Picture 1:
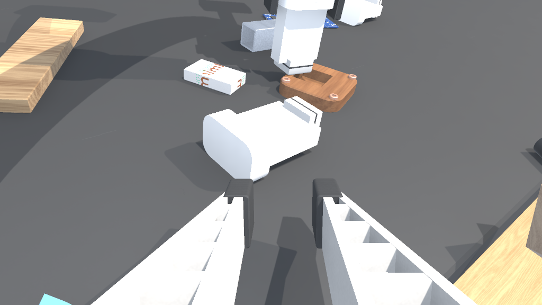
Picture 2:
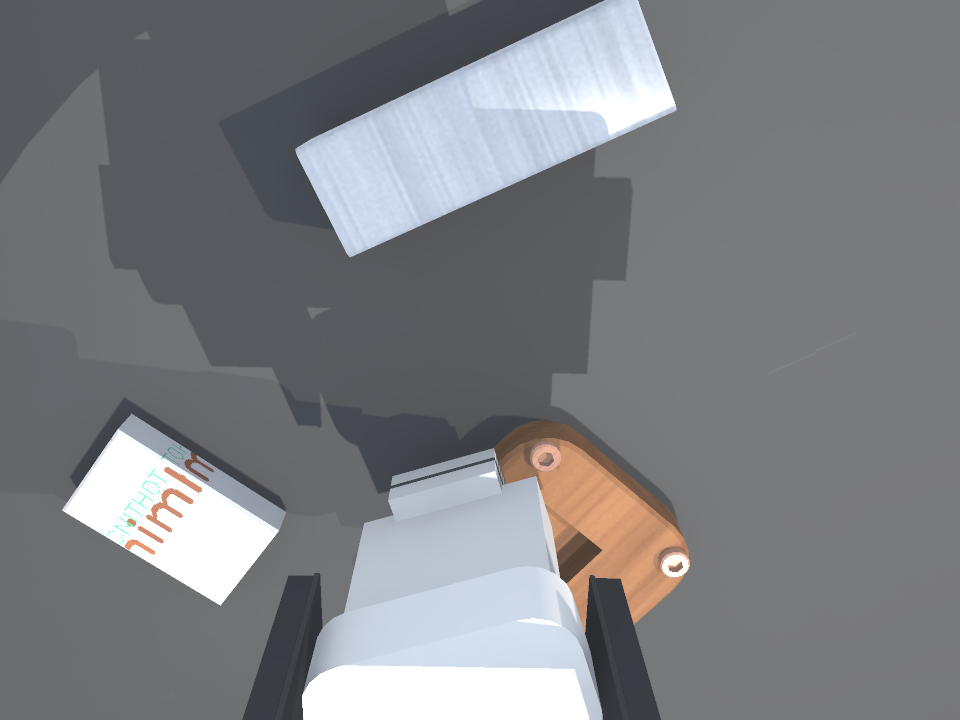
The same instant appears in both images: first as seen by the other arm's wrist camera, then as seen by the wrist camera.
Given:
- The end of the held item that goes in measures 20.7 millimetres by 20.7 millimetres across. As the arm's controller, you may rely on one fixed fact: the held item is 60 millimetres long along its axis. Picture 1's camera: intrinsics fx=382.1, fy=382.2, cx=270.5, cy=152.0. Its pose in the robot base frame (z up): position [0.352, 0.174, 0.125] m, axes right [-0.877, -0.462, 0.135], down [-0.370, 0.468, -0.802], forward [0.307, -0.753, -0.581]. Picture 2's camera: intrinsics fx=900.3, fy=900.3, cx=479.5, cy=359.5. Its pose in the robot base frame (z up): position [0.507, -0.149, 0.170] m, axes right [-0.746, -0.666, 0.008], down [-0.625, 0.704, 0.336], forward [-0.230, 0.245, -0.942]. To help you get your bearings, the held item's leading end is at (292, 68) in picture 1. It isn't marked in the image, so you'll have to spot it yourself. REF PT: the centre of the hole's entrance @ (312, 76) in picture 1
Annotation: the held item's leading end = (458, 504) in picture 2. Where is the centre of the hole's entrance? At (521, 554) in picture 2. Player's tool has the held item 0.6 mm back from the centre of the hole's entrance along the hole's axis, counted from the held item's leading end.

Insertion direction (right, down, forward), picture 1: [-0.13, 0.80, 0.58]
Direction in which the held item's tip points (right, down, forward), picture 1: [-0.13, 0.80, 0.58]
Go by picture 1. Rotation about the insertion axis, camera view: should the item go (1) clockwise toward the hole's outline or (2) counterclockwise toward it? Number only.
2
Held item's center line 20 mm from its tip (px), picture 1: (296, 42)
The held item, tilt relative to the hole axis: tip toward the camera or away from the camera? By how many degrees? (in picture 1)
0.0°
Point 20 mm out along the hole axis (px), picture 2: (526, 613)
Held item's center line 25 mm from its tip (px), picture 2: (456, 574)
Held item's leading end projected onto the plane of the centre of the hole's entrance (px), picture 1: (292, 68)
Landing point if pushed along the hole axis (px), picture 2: (458, 503)
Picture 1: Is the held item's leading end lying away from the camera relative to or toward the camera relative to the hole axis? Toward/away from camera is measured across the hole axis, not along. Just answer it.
Away
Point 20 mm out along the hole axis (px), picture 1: (318, 50)
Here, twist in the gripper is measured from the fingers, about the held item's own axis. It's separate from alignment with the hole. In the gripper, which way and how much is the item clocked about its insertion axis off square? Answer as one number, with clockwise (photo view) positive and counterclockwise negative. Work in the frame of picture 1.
-18.1°
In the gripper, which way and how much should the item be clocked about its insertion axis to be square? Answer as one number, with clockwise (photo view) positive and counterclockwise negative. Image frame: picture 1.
18.1°
